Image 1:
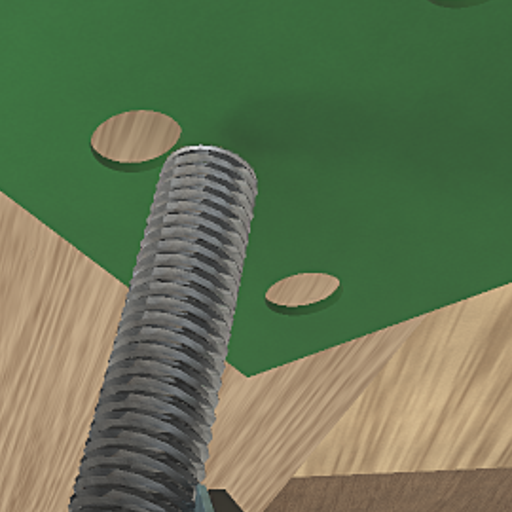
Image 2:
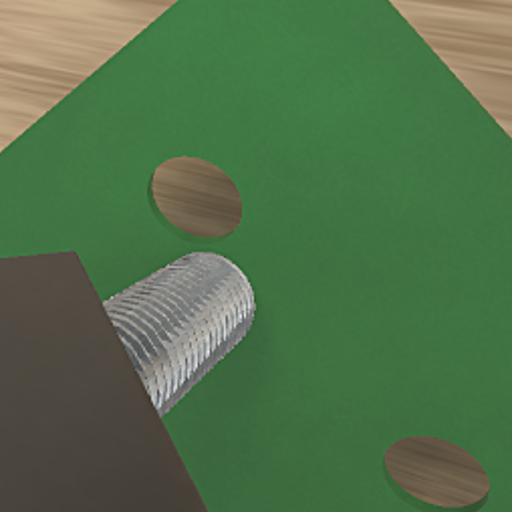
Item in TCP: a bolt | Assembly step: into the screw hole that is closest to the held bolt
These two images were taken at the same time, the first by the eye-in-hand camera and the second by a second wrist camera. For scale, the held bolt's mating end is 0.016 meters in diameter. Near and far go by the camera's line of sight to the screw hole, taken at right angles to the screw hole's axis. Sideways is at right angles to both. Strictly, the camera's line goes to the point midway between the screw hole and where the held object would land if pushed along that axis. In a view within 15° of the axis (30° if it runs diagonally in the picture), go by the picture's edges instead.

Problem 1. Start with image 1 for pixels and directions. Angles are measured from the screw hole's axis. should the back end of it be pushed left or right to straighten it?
right
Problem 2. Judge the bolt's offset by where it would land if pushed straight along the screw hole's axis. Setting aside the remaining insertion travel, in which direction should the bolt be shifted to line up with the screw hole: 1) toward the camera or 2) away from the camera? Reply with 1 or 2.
2
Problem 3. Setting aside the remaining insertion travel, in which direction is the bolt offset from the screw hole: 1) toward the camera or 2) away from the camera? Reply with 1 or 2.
1
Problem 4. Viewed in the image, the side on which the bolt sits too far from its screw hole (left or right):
Right
